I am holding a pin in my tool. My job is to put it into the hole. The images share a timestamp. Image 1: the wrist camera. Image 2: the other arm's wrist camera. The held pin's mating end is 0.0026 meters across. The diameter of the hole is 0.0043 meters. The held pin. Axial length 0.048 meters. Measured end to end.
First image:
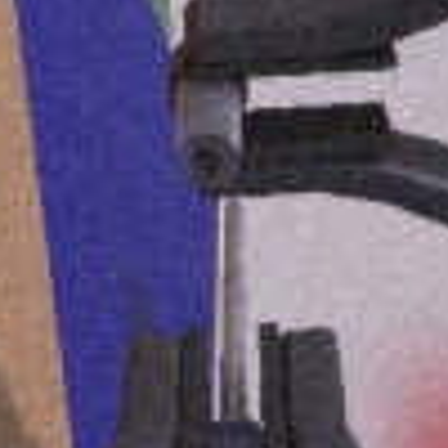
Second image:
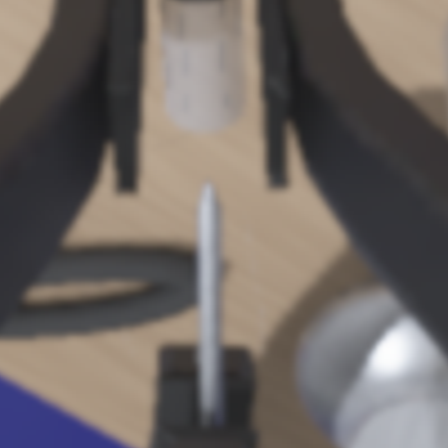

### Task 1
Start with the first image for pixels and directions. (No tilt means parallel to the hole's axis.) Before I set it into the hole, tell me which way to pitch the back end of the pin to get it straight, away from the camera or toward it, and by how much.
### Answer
Away from the camera by 1.5°
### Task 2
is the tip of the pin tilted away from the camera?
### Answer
yes
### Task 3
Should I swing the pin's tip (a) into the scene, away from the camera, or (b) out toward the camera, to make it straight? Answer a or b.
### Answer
b
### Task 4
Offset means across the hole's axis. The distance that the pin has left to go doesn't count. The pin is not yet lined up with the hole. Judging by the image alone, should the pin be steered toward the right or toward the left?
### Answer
Toward the left
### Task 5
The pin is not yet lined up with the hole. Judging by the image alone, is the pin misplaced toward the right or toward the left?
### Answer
Toward the right
